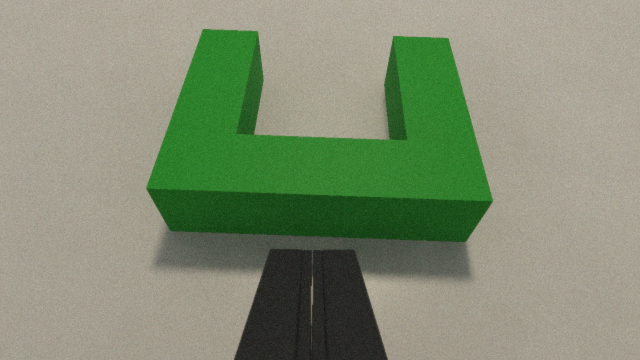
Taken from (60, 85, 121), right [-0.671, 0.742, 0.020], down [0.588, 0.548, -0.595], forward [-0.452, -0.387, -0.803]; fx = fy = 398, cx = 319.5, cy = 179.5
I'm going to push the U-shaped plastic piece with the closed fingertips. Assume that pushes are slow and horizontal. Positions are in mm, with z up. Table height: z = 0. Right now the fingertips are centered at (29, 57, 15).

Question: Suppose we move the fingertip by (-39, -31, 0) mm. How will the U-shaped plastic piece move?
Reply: It slides along with almost no turn.
